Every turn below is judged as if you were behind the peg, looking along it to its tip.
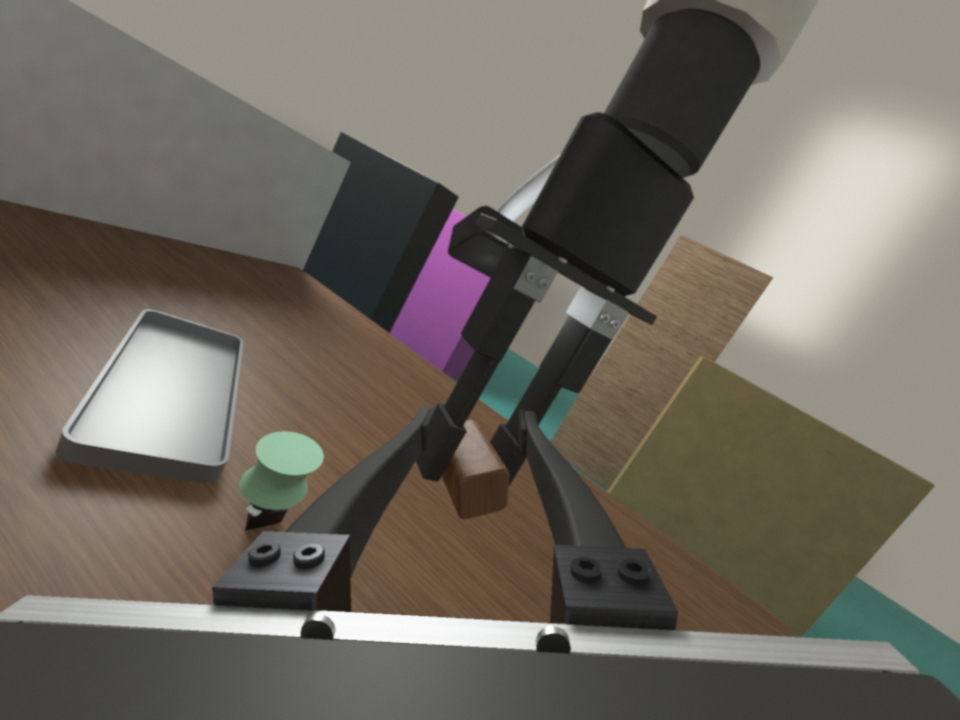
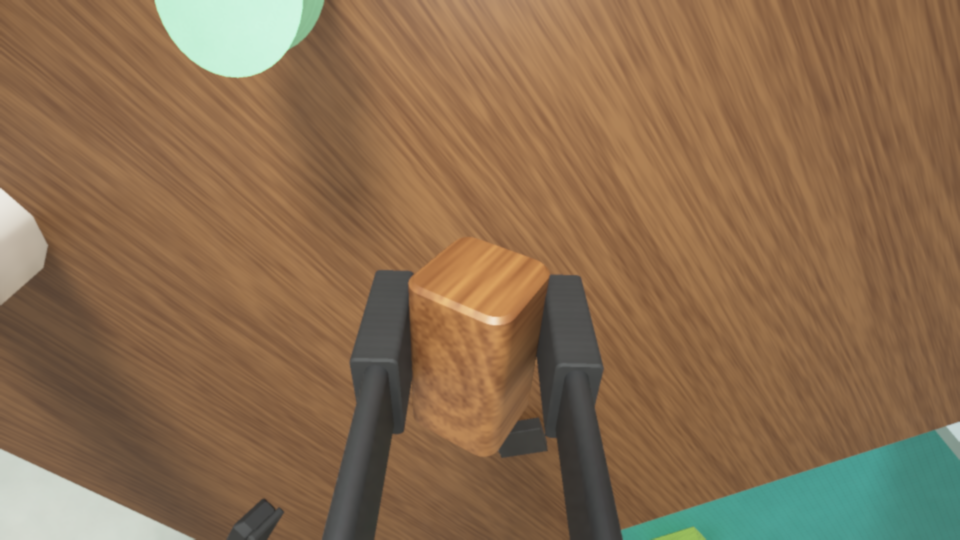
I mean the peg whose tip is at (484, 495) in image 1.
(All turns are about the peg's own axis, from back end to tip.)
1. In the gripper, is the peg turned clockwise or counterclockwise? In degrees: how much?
clockwise, 30 deg
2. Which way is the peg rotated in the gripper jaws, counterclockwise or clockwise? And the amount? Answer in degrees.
clockwise, 30 deg
